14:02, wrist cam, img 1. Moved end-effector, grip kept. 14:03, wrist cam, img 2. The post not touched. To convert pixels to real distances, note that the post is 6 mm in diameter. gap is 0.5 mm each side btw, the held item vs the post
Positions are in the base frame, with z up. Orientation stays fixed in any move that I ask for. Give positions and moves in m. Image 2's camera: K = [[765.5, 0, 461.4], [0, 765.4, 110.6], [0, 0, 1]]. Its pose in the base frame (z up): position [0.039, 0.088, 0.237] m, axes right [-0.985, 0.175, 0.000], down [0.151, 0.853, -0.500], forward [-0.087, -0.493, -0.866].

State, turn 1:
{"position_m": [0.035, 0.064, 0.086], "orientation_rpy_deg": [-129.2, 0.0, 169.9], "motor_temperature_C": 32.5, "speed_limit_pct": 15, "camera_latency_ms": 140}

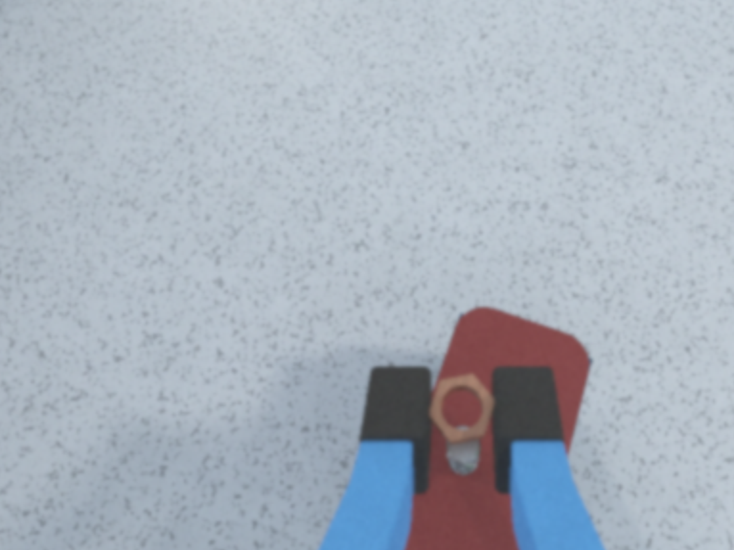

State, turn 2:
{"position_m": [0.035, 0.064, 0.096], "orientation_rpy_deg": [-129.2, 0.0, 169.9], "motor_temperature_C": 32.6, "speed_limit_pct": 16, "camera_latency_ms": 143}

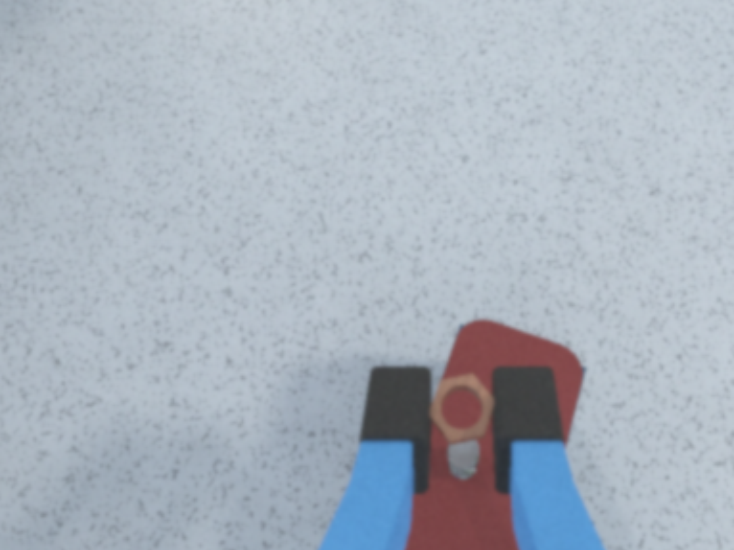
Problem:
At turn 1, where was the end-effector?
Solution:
[0.035, 0.064, 0.086]
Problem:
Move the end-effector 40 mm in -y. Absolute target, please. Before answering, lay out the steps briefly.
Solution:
Now at [0.035, 0.064, 0.096]
Move by [0.000, -0.040, 0.000]
x: 0.035 + 0.000 = 0.035
y: 0.064 - 0.040 = 0.024
z: 0.096 + 0.000 = 0.096
=> [0.035, 0.024, 0.096]
